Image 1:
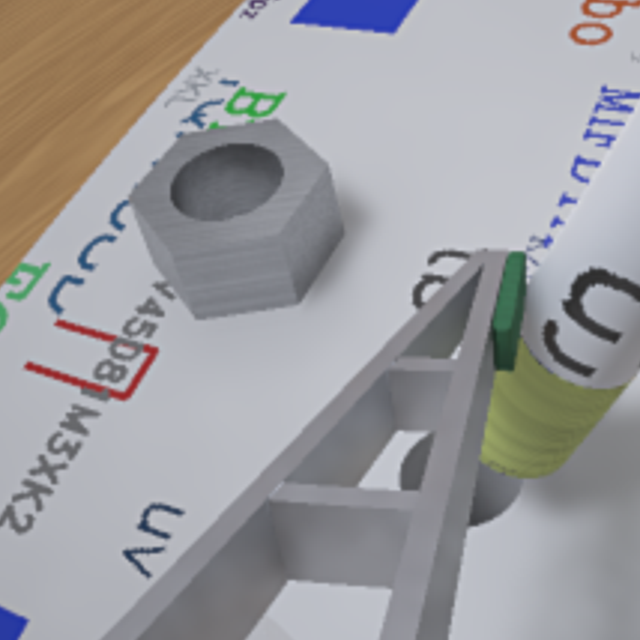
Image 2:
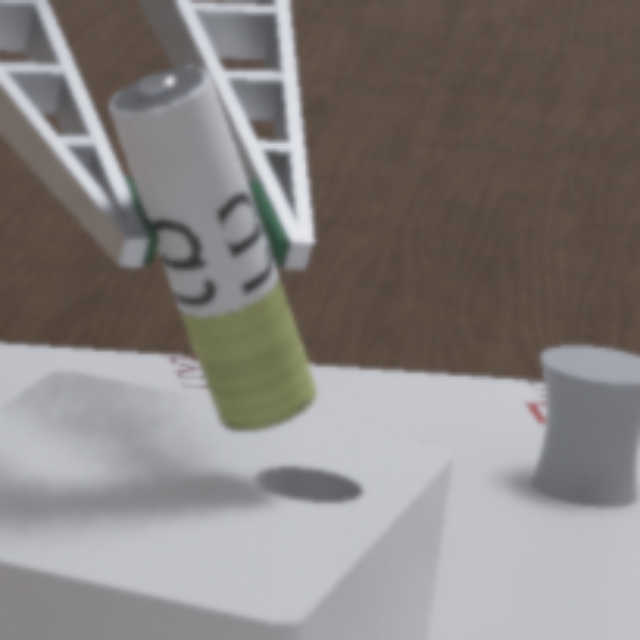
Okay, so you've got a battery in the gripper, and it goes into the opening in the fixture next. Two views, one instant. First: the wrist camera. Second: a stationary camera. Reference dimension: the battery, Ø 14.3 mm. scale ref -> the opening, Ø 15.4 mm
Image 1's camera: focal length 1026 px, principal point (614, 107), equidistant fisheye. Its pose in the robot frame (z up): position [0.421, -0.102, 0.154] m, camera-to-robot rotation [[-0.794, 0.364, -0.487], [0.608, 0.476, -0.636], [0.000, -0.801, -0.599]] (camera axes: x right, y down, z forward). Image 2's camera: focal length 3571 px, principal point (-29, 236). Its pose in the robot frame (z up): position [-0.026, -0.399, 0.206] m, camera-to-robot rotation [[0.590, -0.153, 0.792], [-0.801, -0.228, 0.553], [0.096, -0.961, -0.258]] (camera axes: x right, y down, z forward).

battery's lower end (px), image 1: (514, 425)
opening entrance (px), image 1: (461, 474)
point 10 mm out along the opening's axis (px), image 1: (451, 427)
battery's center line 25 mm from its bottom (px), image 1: (608, 292)
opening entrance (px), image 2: (308, 484)
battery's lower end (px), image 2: (268, 408)
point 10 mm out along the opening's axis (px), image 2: (317, 417)
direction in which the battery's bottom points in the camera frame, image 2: [0.33, 0.88, 0.35]
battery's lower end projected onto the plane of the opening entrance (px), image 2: (259, 484)
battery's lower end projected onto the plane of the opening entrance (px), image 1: (520, 478)

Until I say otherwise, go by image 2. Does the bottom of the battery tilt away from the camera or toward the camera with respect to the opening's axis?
away

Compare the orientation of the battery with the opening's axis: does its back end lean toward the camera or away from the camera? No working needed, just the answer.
toward

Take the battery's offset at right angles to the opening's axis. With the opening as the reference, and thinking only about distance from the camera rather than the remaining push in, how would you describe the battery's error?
Closer to the camera than the target

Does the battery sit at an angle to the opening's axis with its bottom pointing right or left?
right
